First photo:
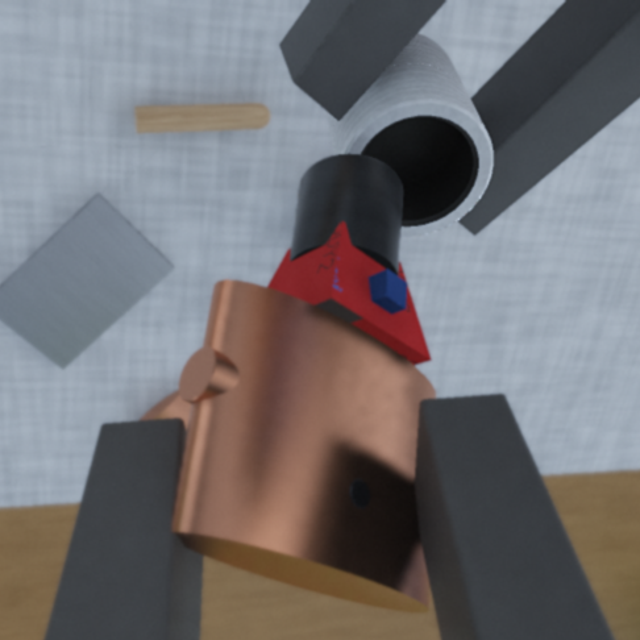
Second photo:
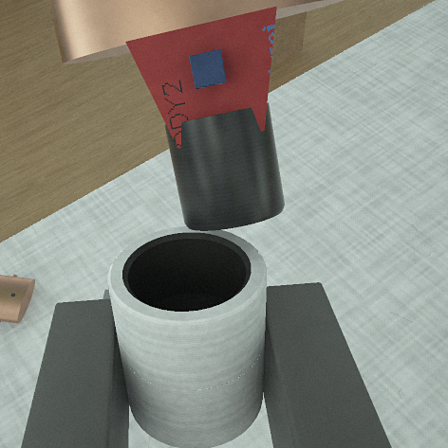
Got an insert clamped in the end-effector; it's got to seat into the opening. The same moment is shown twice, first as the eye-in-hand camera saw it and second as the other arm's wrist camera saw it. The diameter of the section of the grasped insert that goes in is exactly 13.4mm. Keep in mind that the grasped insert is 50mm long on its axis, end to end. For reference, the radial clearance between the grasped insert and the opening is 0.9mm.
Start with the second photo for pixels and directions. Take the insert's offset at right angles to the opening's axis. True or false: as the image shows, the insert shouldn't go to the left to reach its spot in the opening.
False
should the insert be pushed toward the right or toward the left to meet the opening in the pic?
toward the left
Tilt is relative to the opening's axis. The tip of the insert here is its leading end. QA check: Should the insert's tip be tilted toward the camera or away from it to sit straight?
The tip should be tilted 21° away from the camera.
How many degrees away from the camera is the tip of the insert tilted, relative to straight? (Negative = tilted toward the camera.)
-21°
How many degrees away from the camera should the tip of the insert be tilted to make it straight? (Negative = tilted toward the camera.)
21°
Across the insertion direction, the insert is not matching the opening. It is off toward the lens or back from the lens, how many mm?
Back from the lens, 6.2 mm.
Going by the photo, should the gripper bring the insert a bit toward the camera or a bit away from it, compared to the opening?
A bit toward the camera, 6.2 mm.
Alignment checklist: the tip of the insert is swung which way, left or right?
right
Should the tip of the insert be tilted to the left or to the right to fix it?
The tip should be tilted to the left.
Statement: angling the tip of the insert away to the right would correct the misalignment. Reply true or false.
false
